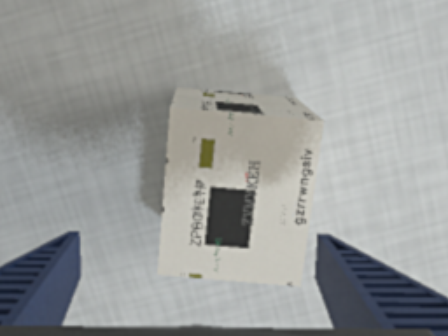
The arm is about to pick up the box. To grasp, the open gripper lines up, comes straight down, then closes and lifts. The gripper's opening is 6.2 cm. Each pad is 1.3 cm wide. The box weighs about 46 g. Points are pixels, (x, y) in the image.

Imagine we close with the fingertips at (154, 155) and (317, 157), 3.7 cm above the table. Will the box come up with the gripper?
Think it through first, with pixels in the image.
Way in: clear.
The fingers overlap it by 2.0 cm from their tips.
Width at the pads: 5.2 cm
Once gripped, the pads press on it about 5° from head-on.
Weight: about 46 g
Center of mass: (233, 178), 1.1 cm horizontally from the middle of where it's gripped
The pads can hold that.
Answer: Yes
